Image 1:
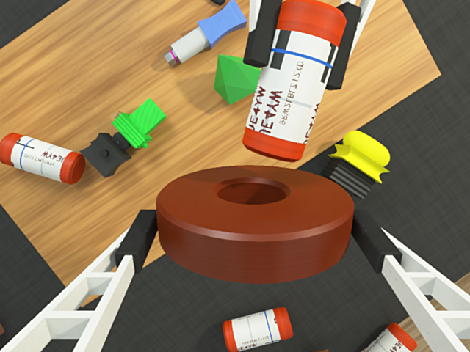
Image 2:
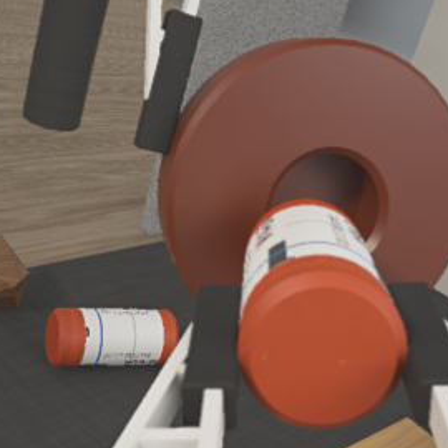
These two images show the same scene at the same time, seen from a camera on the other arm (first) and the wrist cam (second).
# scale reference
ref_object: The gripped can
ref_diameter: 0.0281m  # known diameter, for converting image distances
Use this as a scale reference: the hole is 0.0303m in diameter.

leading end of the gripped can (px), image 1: (270, 153)
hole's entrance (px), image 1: (251, 189)
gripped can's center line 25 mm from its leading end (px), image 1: (286, 98)
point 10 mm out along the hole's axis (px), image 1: (252, 167)
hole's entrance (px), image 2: (328, 212)
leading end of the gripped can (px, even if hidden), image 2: (304, 254)
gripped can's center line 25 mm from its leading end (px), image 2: (310, 287)
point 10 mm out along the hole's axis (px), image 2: (342, 221)
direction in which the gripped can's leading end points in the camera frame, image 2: [0.00, -0.25, 0.97]
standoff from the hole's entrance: 14 mm
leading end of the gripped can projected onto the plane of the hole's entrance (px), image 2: (287, 240)
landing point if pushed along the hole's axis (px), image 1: (269, 182)
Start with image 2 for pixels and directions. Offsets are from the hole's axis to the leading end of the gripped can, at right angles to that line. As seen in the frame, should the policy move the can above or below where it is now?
Above
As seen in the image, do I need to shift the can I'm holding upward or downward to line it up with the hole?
upward
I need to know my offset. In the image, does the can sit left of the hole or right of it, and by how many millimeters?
Left of it, 11 mm
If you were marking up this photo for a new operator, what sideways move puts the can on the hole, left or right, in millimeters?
Right, 11 mm
